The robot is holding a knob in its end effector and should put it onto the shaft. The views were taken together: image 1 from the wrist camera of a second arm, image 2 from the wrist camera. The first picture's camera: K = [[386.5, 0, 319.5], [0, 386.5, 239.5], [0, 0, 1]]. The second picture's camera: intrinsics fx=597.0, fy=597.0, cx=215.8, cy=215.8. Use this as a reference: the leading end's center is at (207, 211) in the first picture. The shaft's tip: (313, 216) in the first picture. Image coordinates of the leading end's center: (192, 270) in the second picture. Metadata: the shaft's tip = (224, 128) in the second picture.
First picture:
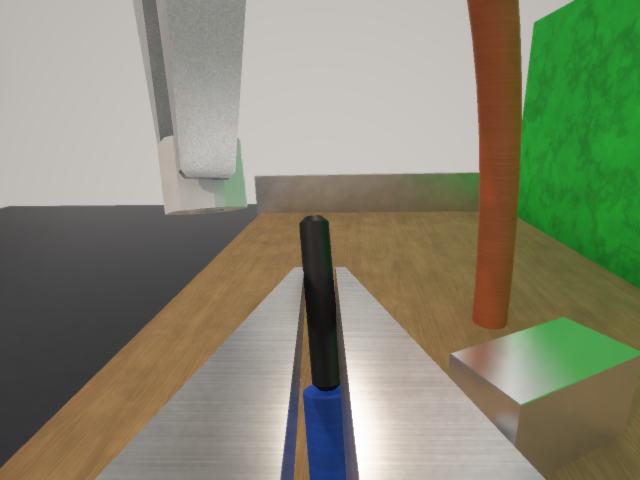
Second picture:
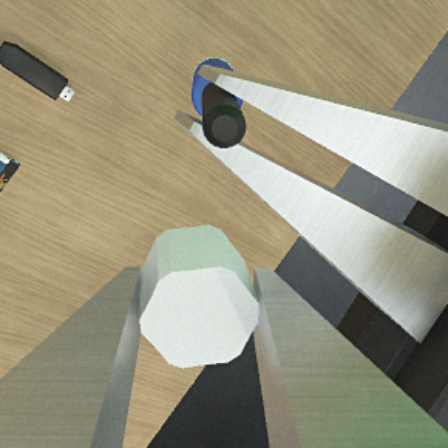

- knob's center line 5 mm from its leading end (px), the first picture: (205, 192)
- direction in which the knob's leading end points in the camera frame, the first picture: [0.10, 0.99, 0.05]
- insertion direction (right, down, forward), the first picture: [0.08, 0.99, -0.06]
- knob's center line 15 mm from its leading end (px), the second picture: (199, 309)
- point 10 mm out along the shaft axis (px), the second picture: (226, 138)
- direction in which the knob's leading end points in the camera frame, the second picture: [-0.12, -0.38, 0.92]
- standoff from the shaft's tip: 2.7 mm
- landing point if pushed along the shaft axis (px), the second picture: (192, 265)
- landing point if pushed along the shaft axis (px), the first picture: (207, 221)
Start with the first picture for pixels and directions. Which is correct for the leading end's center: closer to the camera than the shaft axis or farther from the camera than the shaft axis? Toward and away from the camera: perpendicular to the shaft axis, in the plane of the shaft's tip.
closer
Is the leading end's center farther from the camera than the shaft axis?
no
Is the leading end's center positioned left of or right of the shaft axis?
left
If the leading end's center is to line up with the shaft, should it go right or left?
right
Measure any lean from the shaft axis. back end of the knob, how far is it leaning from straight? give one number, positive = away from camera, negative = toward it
-6°
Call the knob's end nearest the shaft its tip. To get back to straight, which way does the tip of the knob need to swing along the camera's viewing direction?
Toward the camera
